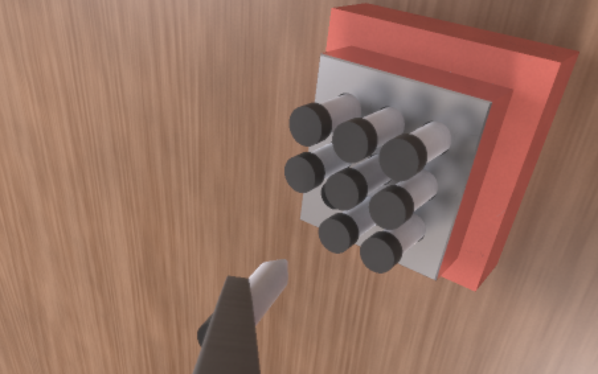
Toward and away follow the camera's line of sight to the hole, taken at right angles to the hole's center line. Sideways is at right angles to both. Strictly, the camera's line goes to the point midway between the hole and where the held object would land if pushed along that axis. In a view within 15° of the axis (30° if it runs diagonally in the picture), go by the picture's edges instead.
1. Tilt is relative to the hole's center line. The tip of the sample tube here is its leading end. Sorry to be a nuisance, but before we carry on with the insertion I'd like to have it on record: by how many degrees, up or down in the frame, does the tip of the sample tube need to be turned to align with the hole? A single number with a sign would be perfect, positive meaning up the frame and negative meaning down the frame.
-10°

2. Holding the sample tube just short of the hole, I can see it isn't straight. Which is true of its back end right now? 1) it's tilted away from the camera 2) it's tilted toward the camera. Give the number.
2

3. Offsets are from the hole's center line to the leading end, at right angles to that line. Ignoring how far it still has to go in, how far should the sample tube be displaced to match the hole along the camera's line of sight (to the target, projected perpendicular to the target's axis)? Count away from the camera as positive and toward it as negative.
+1.1 mm

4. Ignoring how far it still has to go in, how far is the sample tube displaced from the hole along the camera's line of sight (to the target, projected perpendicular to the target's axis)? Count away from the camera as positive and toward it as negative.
-1.1 mm

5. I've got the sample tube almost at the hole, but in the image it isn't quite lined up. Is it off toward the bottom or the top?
bottom
